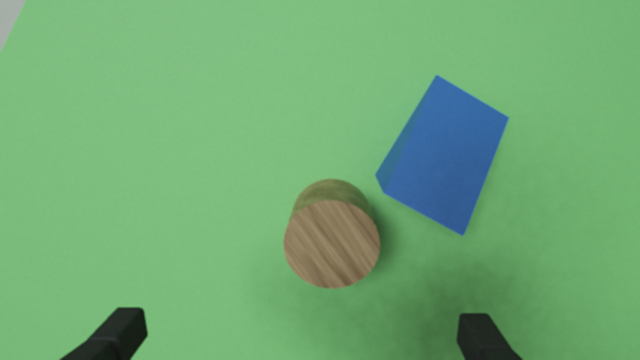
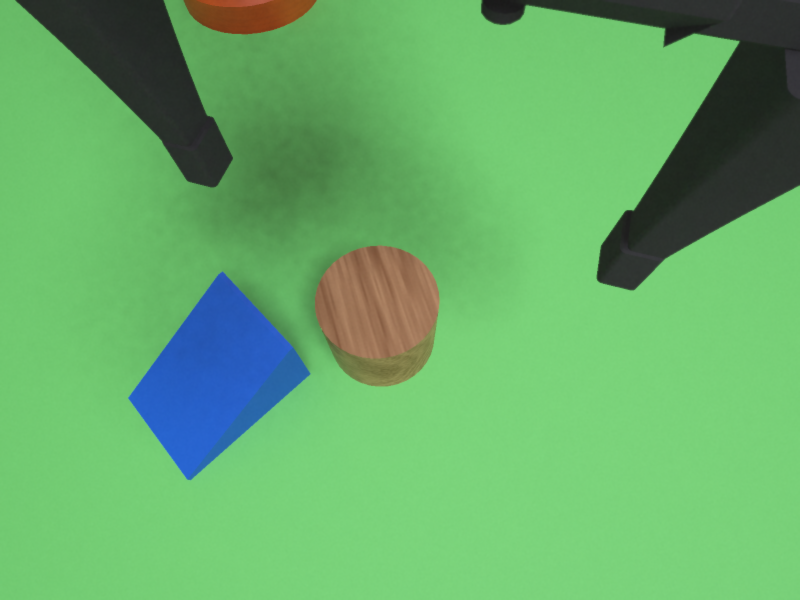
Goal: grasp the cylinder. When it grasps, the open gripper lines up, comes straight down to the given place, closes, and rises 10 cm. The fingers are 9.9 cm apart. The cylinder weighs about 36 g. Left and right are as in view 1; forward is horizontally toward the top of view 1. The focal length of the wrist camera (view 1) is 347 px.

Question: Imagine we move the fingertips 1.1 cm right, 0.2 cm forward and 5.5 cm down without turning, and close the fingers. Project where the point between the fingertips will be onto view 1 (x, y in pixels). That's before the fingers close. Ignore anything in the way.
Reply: (333, 242)

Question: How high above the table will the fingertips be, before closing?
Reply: 3.8 cm

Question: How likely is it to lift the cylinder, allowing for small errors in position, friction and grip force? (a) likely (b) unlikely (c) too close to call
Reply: c

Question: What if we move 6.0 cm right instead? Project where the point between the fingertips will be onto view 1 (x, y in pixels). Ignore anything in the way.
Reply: (491, 329)

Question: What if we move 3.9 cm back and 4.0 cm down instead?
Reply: (308, 338)

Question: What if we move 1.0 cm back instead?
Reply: (301, 349)

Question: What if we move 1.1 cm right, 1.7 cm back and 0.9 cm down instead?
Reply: (334, 350)

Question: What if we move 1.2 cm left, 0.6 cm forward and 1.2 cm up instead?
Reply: (251, 333)

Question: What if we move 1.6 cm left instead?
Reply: (248, 323)
